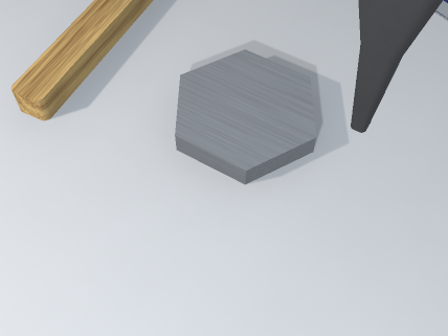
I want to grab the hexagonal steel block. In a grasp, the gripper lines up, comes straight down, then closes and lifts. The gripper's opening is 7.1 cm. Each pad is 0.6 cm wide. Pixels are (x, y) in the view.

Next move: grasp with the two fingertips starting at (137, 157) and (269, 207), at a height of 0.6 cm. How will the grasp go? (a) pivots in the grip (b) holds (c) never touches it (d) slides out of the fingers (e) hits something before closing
c
